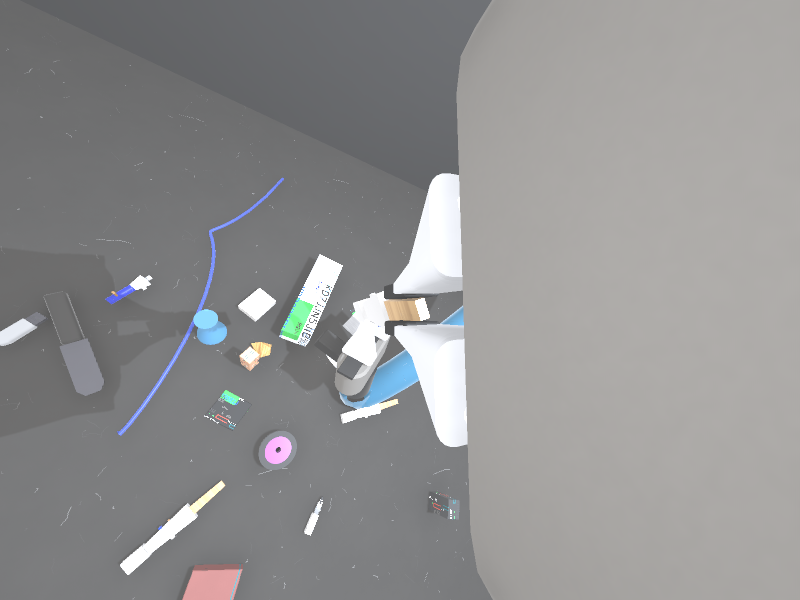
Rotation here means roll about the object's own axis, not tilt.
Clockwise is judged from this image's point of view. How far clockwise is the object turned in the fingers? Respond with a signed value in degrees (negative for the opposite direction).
-17
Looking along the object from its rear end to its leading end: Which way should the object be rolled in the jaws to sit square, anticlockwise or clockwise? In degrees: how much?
17° clockwise
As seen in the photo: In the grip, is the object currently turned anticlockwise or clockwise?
anticlockwise
